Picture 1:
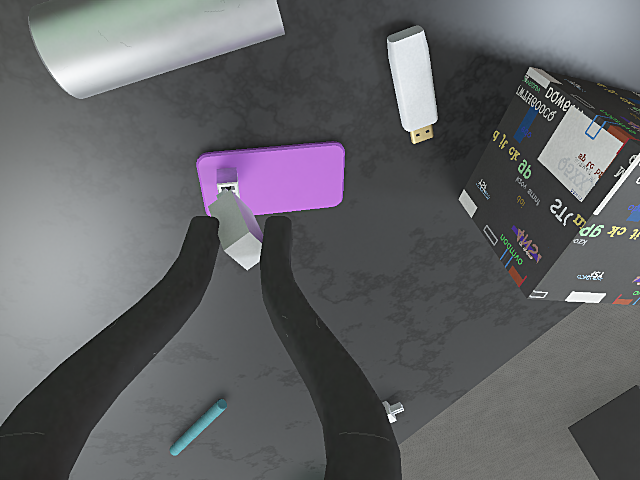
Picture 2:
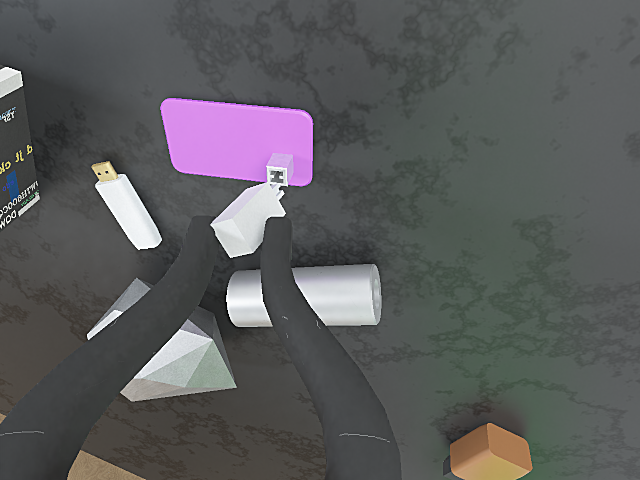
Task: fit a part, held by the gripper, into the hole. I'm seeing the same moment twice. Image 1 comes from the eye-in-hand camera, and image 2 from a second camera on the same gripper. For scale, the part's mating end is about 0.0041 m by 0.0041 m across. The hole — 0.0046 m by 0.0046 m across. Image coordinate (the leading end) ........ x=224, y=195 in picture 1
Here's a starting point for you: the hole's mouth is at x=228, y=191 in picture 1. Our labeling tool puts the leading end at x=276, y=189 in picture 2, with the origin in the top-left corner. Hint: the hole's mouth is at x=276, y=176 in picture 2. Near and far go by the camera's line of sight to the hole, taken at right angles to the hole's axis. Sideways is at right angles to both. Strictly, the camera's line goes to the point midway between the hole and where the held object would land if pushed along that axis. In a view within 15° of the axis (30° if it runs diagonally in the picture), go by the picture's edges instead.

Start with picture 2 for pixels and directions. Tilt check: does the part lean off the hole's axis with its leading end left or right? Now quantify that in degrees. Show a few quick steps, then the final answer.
Leading end at x=276, y=189
20 mm back along its center line: x=247, y=221
If it were straight, that would be at x=260, y=225
The difference has a component of 13.3 px left
At about 3.39 px/mm, that's 13.3 / 3.39 = 3.9 mm
Its tail end leans asin(3.9 / 20) = 11° that way, so its leading end points right
So: Right, 11°
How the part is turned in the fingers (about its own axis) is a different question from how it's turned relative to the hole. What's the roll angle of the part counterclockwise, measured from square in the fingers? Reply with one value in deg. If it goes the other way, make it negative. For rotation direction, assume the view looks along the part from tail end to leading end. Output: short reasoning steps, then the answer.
Across its leading end, its midline runs from x=273, y=184 to x=279, y=194
Square in the fingers, that would run from x=276, y=184 to x=277, y=194
So it's rolled about 29° counterclockwise
So: 29
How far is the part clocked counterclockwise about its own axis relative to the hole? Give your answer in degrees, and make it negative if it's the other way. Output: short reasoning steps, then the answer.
Across its leading end, its midline runs from x=273, y=184 to x=279, y=194
Matched to the hole, that would run from x=276, y=184 to x=277, y=194
So it's rolled about 30° counterclockwise
So: 30
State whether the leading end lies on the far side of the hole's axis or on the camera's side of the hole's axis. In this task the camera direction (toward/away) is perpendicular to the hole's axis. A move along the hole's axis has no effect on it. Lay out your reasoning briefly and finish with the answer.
Picture 2: leading end at x=276, y=189, hole at x=276, y=176
Picture 1: leading end at x=224, y=195, hole at x=228, y=191
Let g be the gap along the axis, d the offset away from picture 2's camera, and s the offset to the right in picture 2
s ≈ 1.9 mm
In picture 2 it looks 3.7 mm out along the axis: 0.57 g + 0.82 d - 0.01 s = 3.7
In picture 1 it looks 1.0 mm out along the axis: 0.57 g - 0.78 d - 0.27 s = 1.0
Solving: g = 4.5 mm, d = 1.4 mm
So: Far side
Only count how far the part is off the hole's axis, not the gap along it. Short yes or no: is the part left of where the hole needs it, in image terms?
No
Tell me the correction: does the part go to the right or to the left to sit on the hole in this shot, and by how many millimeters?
To the left, 1.9 millimeters
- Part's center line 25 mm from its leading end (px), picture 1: x=244, y=242
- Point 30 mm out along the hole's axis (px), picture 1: x=231, y=249
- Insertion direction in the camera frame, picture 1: [-0.18, -0.65, 0.74]
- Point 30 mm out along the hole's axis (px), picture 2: x=250, y=230
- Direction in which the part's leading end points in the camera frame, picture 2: [0.37, -0.56, 0.74]
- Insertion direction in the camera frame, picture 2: [0.18, -0.62, 0.77]
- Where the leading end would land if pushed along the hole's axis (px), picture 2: x=280, y=182
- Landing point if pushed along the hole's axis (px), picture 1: x=224, y=187
